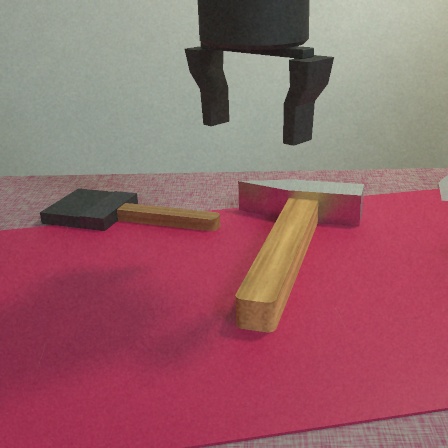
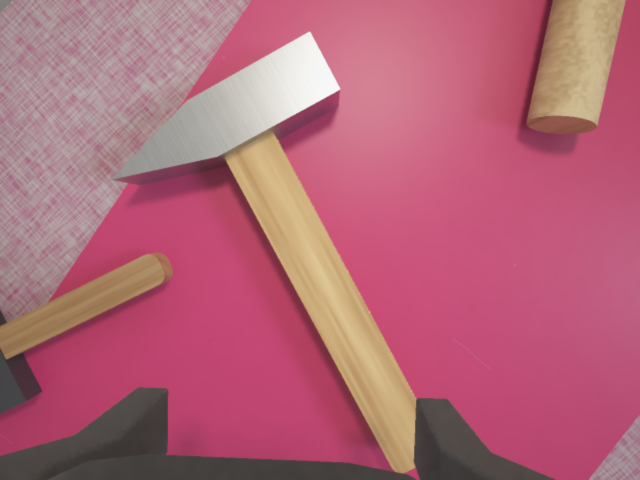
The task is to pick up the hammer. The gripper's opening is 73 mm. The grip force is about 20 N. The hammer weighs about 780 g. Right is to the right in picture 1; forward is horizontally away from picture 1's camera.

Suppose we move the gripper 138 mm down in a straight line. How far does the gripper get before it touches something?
About 91 mm
